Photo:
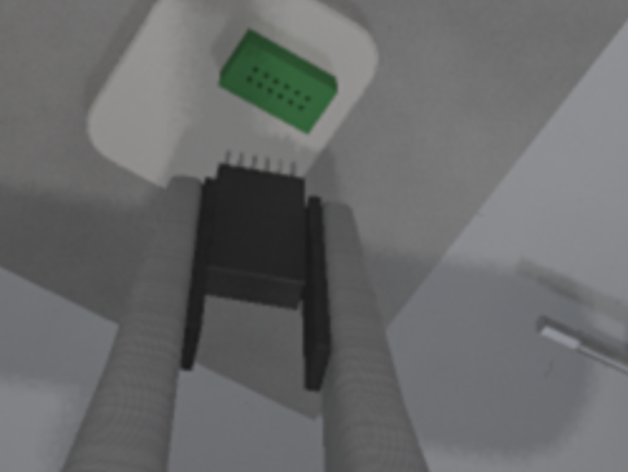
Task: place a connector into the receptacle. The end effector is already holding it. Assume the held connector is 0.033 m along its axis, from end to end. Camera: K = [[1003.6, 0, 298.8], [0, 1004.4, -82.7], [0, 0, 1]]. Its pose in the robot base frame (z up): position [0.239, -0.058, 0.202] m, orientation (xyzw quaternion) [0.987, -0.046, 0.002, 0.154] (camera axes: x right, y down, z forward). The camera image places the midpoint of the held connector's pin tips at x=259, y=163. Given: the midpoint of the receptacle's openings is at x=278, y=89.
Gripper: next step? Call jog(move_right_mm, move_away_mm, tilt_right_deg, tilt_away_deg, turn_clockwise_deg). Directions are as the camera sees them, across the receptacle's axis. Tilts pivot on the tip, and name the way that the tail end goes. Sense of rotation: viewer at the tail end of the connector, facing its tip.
jog(3.4, -5.7, 1, -5, 20)
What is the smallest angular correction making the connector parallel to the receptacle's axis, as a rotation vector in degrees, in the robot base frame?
[-5, 2, 0]
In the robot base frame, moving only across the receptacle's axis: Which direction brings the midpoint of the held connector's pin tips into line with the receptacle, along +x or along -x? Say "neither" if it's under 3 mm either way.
+x
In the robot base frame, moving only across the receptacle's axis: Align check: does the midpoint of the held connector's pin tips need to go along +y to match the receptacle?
yes
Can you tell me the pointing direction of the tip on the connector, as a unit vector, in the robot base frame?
[0.03, 0.08, -1.00]
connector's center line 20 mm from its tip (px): x=255, y=233
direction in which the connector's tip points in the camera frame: [0.00, -0.38, 0.92]
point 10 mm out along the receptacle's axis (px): x=278, y=112
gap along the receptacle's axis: 19.4 mm
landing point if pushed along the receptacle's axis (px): x=261, y=113
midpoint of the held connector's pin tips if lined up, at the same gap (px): x=278, y=136
